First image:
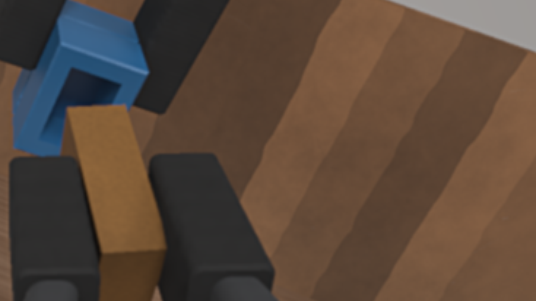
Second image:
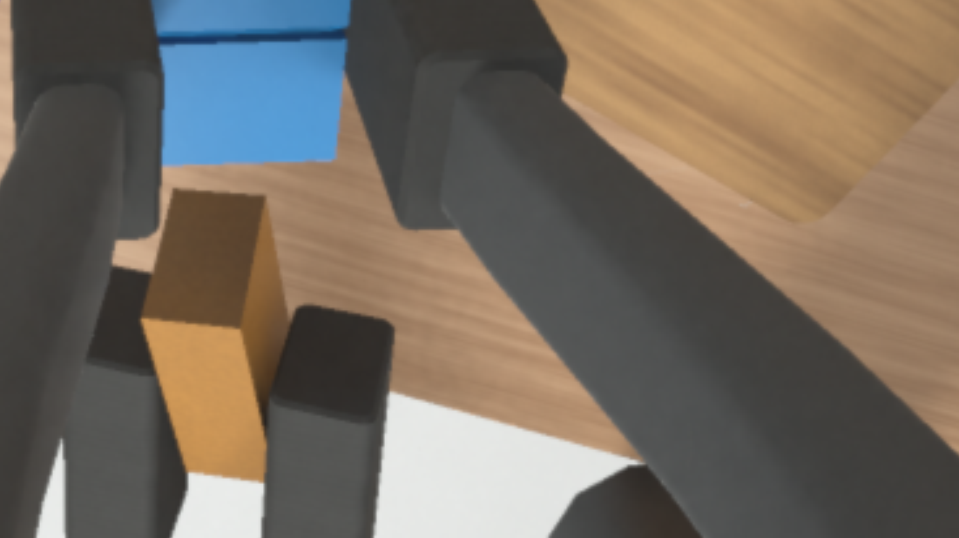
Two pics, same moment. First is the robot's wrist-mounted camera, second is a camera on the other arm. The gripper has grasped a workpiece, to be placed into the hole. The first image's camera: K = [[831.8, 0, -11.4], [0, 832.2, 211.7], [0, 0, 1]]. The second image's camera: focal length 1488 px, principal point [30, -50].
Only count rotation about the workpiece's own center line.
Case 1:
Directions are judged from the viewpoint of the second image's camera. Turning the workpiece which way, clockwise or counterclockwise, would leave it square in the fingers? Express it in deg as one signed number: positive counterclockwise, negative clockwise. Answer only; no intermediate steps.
-3
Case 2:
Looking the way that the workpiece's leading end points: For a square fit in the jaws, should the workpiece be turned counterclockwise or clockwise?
Counterclockwise
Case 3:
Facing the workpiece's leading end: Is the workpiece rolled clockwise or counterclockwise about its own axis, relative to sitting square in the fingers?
Counterclockwise
